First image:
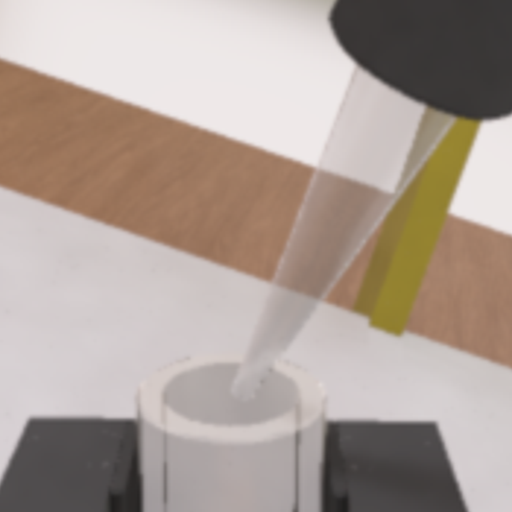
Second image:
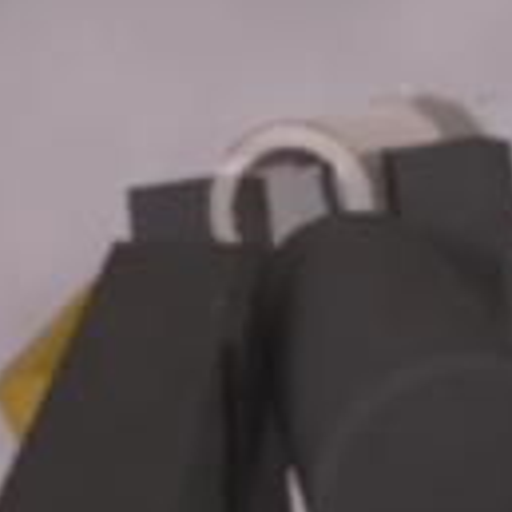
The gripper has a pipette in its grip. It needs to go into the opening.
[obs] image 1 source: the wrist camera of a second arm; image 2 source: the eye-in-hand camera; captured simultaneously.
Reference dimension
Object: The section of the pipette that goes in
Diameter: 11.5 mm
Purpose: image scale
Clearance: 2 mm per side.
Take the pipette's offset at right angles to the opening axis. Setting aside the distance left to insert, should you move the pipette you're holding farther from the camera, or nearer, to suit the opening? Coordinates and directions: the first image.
Farther
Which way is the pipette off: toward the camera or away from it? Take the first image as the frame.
Toward the camera, 1 mm.
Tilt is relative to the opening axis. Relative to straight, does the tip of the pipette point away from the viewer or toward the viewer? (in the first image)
away
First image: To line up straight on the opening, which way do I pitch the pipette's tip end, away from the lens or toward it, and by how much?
Toward the lens, 11°
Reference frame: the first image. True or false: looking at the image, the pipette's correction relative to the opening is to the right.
False
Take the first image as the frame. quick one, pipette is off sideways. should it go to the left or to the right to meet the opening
to the left
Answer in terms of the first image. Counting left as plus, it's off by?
-1 mm
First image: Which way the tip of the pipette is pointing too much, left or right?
It points too much to the left.
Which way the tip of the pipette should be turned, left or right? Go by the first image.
It should be turned to the right.
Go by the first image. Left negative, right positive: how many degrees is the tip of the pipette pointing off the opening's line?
-23°
